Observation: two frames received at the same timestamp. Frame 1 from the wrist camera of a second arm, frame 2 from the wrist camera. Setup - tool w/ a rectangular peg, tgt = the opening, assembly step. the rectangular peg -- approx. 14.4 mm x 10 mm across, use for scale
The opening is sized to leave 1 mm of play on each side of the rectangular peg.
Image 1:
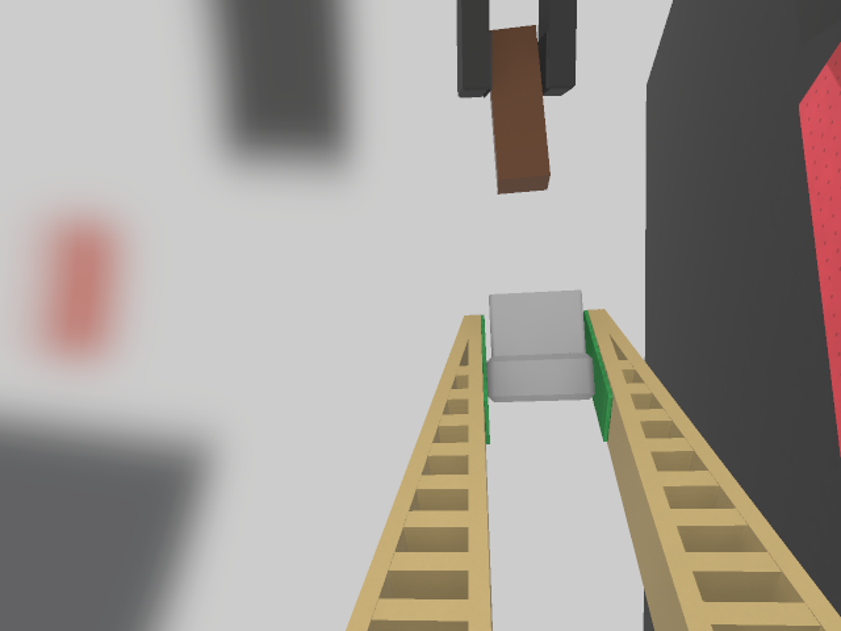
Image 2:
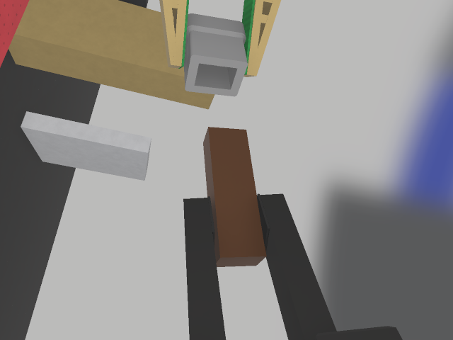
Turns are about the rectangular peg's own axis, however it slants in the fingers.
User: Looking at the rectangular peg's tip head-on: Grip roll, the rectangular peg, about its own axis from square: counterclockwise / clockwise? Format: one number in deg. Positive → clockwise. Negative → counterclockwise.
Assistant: -9

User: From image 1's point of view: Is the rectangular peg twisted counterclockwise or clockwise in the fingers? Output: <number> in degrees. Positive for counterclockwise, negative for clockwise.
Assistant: 9

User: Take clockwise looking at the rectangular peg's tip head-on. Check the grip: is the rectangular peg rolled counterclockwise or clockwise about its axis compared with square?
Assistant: Counterclockwise
